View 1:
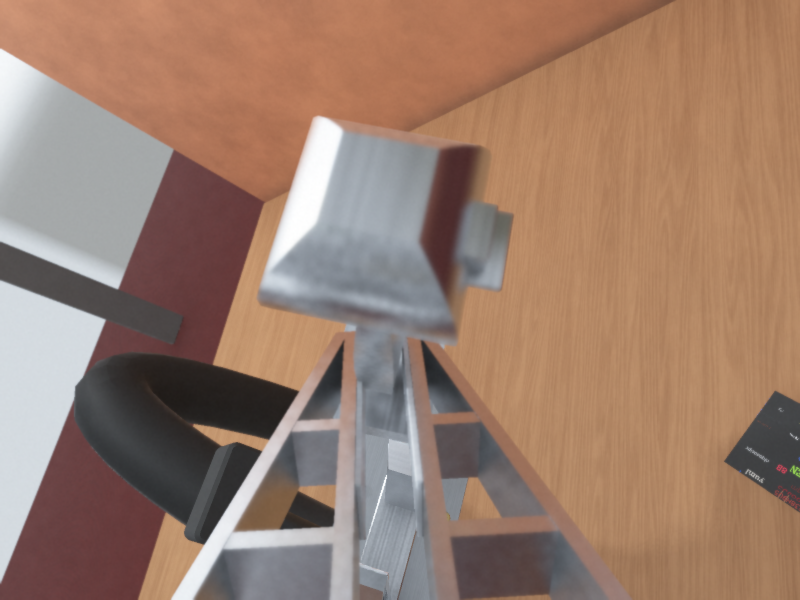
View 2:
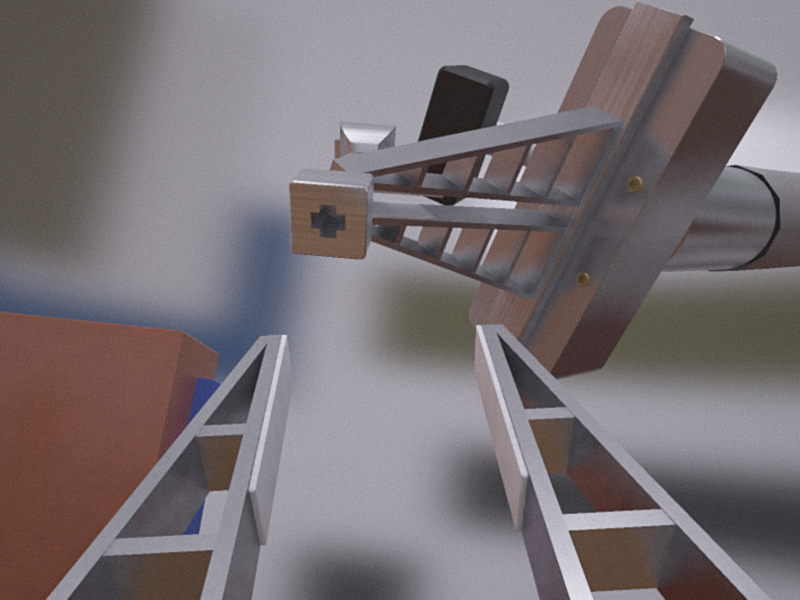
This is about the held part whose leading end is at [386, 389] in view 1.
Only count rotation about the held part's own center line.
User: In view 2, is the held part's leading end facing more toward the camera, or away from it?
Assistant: toward
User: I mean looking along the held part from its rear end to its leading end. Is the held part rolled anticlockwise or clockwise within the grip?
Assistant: clockwise
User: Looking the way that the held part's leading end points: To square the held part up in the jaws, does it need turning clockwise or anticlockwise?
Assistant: anticlockwise
